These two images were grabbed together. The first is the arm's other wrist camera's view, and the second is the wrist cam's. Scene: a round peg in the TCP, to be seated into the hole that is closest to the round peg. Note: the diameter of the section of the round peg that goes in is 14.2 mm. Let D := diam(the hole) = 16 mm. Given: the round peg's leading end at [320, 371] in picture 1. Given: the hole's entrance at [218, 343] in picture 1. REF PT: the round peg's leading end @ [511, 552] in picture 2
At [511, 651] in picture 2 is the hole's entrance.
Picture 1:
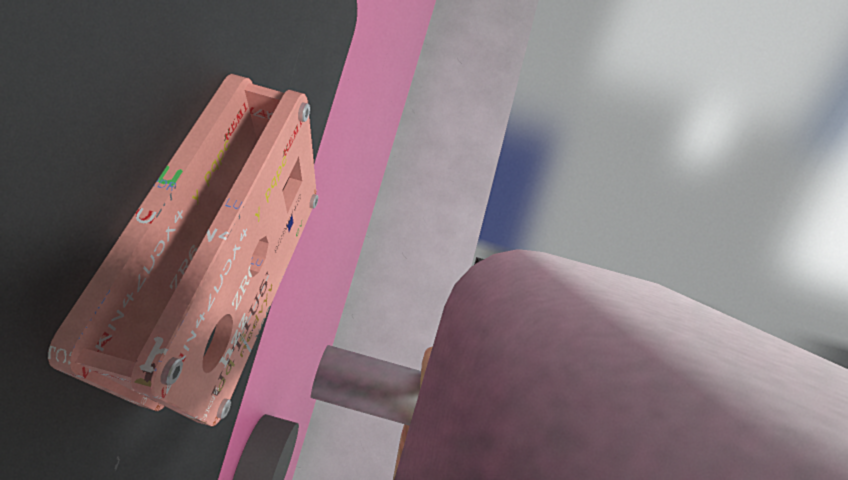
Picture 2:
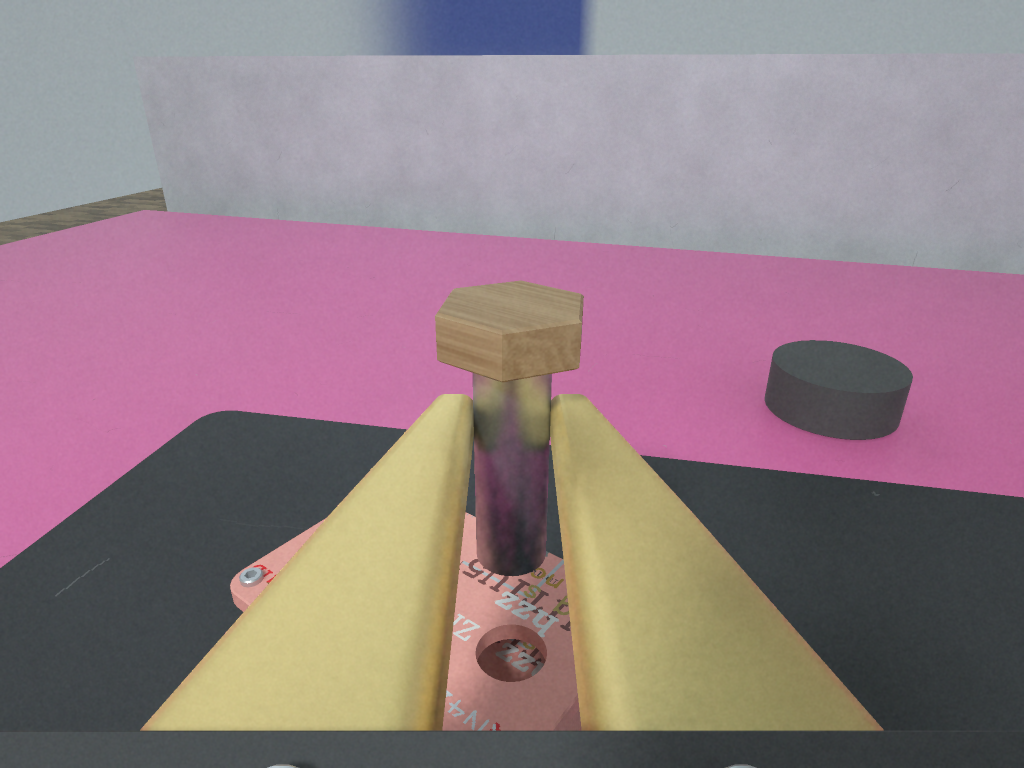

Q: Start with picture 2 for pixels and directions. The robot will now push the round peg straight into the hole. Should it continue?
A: Yes. It's lined up and straight, so slide it straight in.
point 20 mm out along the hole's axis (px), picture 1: [290, 363]
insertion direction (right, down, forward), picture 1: [-0.96, -0.27, 0.00]
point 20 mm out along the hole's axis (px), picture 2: [511, 583]
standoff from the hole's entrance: 28.1 mm
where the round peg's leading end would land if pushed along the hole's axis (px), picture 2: [511, 651]
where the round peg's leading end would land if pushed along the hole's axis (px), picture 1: [218, 342]
